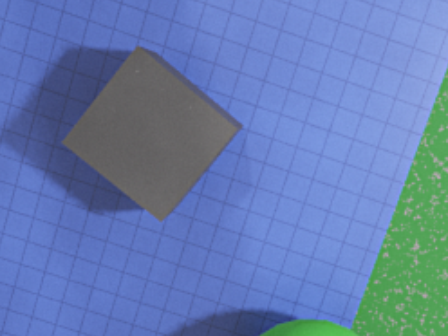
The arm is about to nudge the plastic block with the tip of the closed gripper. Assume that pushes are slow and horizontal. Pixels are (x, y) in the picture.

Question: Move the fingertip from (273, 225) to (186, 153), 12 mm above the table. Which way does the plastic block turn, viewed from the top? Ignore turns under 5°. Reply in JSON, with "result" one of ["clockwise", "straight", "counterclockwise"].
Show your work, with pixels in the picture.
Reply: In the picture, it goes mostly left.
The center of mass is at (158, 133).
The push's line passes through the center of mass.
Pushing left, through the center of mass, slides it with almost no turn.
Answer: {"result": "straight"}
